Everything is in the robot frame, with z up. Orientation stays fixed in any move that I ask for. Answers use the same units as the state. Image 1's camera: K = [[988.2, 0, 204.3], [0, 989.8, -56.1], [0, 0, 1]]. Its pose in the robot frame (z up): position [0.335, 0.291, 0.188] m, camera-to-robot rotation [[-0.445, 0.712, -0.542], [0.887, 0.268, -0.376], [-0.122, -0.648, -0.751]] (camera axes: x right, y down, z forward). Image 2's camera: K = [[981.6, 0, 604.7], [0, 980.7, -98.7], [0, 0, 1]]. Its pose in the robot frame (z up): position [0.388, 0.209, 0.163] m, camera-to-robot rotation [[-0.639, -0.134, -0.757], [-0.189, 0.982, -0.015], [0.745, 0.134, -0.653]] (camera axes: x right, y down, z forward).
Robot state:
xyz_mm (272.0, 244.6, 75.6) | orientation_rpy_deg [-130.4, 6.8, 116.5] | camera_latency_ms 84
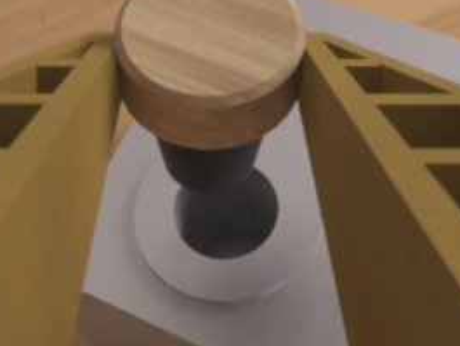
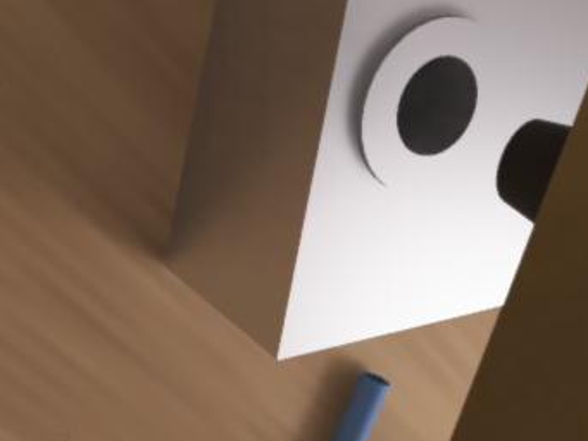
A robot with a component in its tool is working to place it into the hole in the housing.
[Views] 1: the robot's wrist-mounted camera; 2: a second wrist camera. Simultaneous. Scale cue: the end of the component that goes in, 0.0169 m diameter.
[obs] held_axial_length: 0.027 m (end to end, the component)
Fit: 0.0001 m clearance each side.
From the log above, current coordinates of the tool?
(272.0, 244.6, 75.6)
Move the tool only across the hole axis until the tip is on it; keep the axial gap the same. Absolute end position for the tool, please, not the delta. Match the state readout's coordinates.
(269.1, 242.9, 75.6)
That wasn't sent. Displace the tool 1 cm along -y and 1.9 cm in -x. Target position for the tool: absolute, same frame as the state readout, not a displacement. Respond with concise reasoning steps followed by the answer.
Now at (272.0, 244.6, 75.6)
Move by (-19.0, -10.0, 0.0)
x: 272.0 - 19.0 = 253.0
y: 244.6 - 10.0 = 234.6
z: 75.6 + 0.0 = 75.6
Final answer: (253.0, 234.6, 75.6)
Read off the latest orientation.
[-130.4, 6.8, 116.5]
